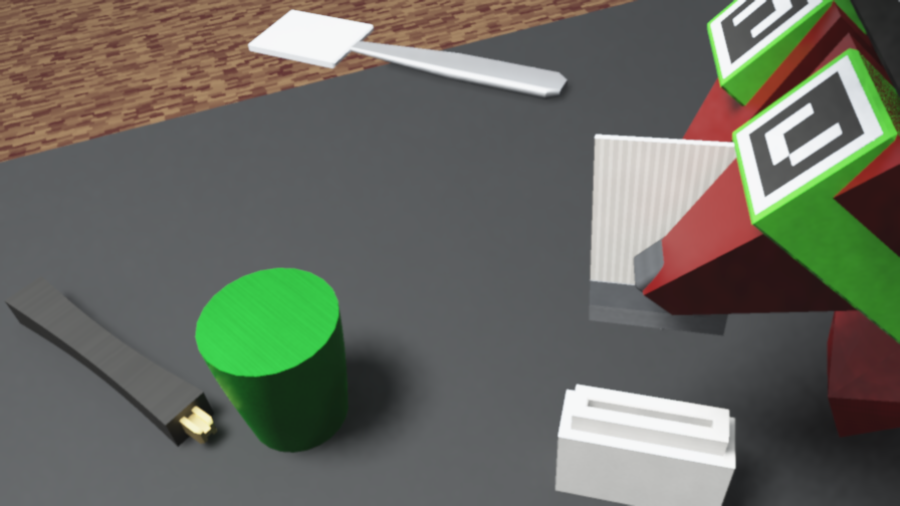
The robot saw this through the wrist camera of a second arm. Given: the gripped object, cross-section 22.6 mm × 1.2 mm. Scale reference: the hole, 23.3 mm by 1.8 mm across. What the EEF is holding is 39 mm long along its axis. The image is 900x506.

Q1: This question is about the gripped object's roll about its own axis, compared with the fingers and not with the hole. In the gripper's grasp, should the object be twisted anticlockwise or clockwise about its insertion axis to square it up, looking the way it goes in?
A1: Anticlockwise
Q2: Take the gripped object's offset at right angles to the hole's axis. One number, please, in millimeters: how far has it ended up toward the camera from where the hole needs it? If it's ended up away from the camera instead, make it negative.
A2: -3.2 mm
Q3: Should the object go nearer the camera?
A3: Yes
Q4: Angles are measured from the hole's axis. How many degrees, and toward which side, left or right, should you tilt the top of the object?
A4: 2 degrees, right
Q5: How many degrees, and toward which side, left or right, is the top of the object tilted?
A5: 2 degrees, left
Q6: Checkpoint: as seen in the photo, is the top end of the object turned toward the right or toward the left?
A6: left
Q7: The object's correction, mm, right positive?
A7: 1.9 mm
